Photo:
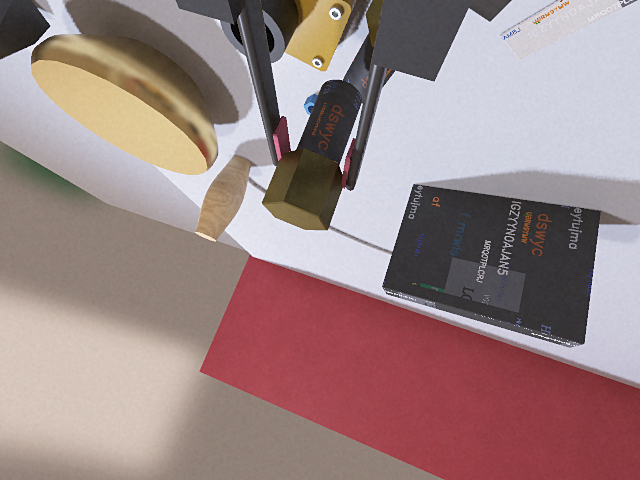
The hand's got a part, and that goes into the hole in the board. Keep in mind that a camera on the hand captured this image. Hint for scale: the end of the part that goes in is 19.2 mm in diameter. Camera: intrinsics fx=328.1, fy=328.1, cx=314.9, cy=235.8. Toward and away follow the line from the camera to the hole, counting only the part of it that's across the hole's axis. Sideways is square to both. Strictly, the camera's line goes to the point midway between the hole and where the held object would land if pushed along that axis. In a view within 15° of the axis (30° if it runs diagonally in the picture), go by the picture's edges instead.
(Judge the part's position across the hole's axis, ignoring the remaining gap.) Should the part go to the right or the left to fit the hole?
It should go to the left.
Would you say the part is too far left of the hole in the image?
No
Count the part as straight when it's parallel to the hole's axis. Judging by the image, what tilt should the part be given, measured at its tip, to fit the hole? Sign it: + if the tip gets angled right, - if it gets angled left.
2°
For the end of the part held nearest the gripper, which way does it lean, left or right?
right
